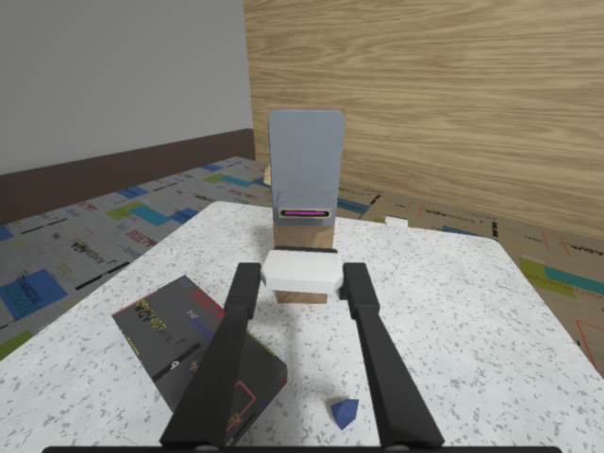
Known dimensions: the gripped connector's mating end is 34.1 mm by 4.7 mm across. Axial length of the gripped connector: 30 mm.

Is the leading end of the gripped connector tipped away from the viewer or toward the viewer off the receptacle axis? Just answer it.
Away
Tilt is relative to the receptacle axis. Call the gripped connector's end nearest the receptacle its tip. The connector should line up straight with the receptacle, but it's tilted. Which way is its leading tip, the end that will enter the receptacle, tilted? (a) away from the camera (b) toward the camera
a
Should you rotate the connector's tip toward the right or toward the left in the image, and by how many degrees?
Toward the left, 6°
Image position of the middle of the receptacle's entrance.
(305, 213)
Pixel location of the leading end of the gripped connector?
(305, 250)
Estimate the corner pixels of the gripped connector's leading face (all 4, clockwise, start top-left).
(274, 245), (337, 248), (336, 256), (275, 252)
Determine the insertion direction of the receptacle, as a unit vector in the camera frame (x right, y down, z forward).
[0.00, -0.52, 0.85]
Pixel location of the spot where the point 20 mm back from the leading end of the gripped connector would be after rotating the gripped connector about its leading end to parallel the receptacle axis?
(306, 276)
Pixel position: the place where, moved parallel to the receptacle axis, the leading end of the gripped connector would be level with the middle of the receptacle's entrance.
(304, 210)
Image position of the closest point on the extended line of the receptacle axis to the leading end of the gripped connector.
(305, 253)
